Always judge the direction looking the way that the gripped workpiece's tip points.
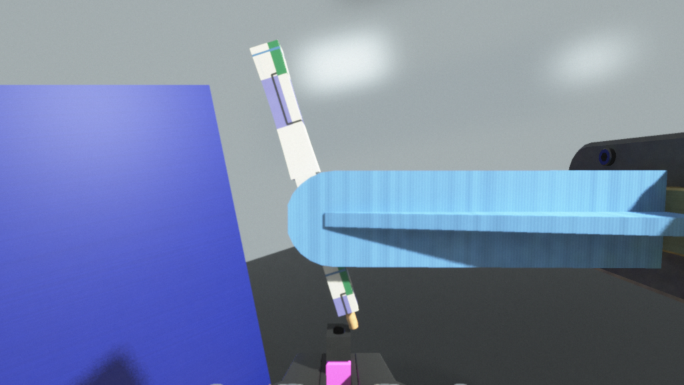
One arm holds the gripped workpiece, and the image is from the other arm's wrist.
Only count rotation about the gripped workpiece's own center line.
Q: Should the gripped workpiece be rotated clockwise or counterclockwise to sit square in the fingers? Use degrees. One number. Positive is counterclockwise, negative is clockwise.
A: 0
